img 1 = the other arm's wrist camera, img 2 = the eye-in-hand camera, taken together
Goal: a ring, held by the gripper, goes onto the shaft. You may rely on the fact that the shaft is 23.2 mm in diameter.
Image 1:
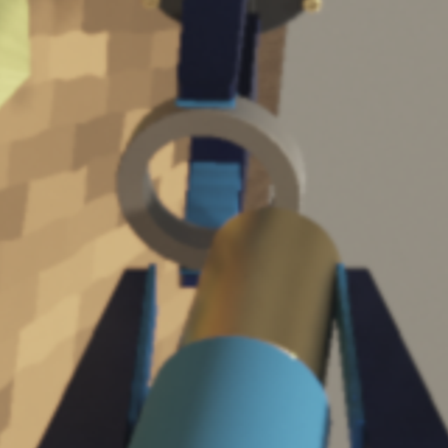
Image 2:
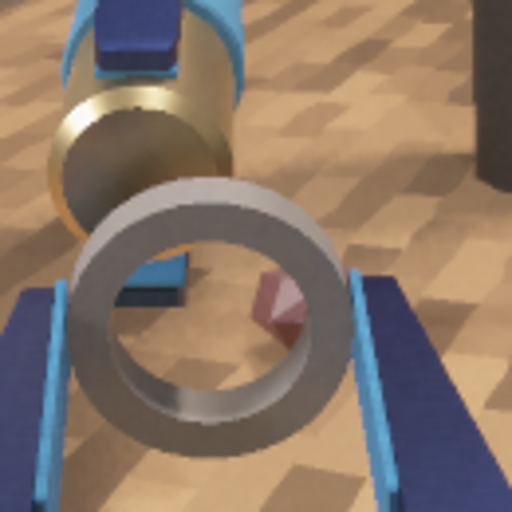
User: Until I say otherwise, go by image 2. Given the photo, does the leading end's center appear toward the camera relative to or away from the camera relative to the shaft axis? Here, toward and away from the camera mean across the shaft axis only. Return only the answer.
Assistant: Away
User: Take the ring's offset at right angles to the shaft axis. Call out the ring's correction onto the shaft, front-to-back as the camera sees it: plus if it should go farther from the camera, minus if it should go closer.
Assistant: -12 mm
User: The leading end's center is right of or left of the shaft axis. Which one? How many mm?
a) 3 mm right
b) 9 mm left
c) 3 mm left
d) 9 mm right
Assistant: d
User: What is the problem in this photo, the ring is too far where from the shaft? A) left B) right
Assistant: B
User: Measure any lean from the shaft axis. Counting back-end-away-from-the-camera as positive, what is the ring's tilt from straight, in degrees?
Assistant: 2 degrees
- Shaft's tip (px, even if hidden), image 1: (276, 260)
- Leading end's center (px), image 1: (207, 194)
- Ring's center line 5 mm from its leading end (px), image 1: (211, 179)
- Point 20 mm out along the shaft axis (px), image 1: (290, 201)
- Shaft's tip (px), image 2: (139, 181)
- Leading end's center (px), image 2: (208, 303)
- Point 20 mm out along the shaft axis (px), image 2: (131, 251)
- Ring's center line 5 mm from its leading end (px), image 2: (209, 324)
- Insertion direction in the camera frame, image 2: [0.04, -0.25, 0.97]
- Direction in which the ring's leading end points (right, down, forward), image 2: [0.01, -0.29, 0.96]
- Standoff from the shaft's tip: 6 mm
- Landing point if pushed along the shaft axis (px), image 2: (209, 280)
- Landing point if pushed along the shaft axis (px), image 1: (200, 212)
